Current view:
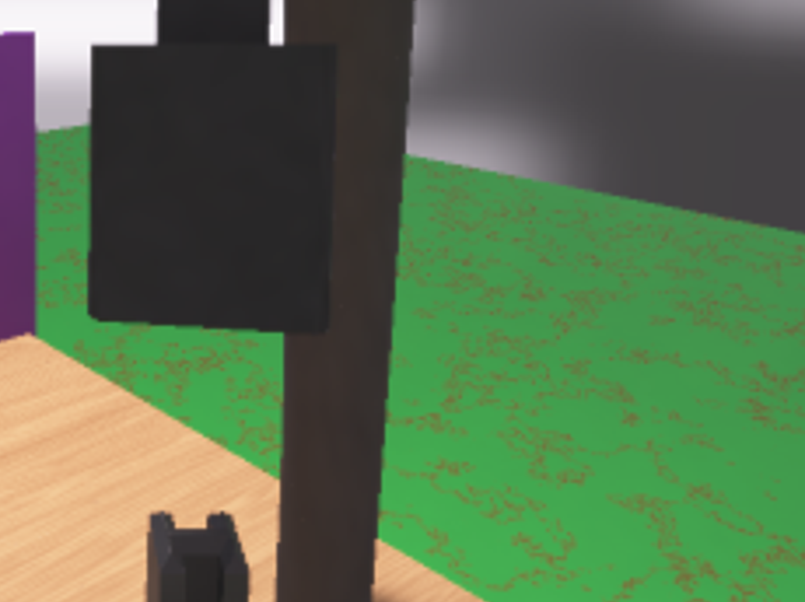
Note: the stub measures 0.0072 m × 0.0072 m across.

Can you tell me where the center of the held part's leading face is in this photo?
(207, 300)
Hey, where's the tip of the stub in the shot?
(197, 531)
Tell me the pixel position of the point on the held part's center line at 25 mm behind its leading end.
(213, 15)
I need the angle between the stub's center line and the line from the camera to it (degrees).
53°
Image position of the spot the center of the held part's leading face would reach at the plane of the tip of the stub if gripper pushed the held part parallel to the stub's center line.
(199, 462)
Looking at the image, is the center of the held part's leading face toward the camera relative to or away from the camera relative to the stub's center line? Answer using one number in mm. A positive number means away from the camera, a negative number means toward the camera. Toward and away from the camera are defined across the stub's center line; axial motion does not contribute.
9.8
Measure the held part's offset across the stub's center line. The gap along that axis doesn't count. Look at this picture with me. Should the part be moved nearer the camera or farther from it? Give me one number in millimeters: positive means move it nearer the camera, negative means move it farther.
+9.8 mm
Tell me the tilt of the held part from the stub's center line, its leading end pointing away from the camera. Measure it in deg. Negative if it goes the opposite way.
-10
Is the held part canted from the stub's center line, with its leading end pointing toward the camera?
Yes
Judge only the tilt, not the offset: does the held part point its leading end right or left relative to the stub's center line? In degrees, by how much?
Right, 2°
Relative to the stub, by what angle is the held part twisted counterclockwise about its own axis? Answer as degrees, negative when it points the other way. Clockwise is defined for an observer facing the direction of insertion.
-12
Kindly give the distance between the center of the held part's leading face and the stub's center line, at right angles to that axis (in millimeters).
9.8 mm
